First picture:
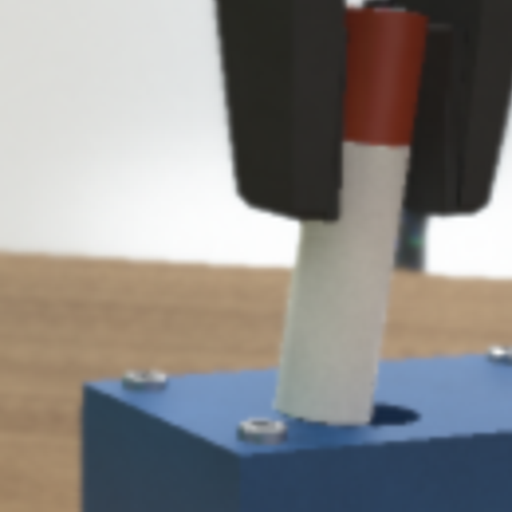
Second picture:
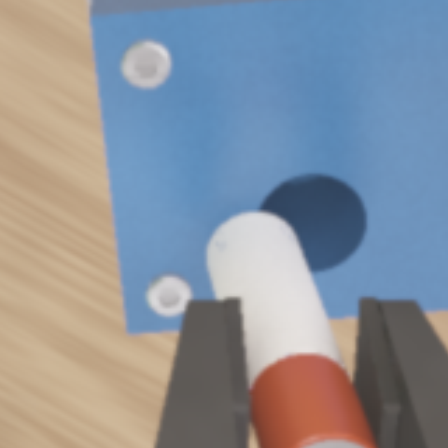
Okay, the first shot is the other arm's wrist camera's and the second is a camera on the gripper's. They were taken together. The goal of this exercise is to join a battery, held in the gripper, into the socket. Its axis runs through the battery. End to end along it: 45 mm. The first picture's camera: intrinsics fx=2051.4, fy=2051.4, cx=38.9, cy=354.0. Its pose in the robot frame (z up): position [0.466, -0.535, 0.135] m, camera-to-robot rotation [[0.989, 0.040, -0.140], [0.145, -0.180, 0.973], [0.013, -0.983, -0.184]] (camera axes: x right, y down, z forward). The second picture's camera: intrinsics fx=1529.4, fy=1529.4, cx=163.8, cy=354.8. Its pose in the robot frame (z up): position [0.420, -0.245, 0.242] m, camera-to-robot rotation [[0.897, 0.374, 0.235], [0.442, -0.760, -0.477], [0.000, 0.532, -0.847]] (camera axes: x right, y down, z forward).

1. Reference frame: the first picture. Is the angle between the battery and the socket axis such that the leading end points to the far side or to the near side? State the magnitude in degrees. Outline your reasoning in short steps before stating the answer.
If it were straight, the battery would be seen about 78° from end-on
It's seen about 81° from end-on
Its rear end leans 81 - 78 = 3° to the far side, so its leading end points to the near side
Final answer: near side, 3°
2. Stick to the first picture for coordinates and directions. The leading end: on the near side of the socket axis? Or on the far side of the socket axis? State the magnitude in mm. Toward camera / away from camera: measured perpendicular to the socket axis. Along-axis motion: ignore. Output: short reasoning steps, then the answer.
The first picture: leading end at (321, 417), socket at (363, 413)
The second picture: leading end at (251, 252), socket at (311, 224)
Let g be the gap along the axis, d the offset away from the first picture's camera, and s the offset to the right in the first picture
s ≈ -4.5 mm
In the first picture it looks -0.6 mm out along the axis: 0.98 g + 0.21 d = -0.6
In the second picture it looks 1.9 mm out along the axis: 0.47 g - 0.69 d + 0.55 s = 1.9
Solving: g = 0.7 mm, d = -5.9 mm
Final answer: near side, 5.9 mm
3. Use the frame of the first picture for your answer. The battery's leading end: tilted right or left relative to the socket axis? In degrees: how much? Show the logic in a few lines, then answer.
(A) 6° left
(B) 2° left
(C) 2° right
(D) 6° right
Leading end at (321, 417)
30 mm back along its center line: (360, 141)
If it were straight, that would be at (332, 140)
The difference has a component of 28.0 px right
At about 9.53 px/mm, that's 28.0 / 9.53 = 2.9 mm
Its rear end leans asin(2.9 / 30) = 6° that way, so its leading end points left
Final answer: A
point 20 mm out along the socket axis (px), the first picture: (371, 234)
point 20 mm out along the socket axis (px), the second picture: (327, 314)
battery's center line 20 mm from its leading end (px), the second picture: (282, 344)
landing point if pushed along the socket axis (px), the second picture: (251, 249)
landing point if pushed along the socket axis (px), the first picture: (321, 423)
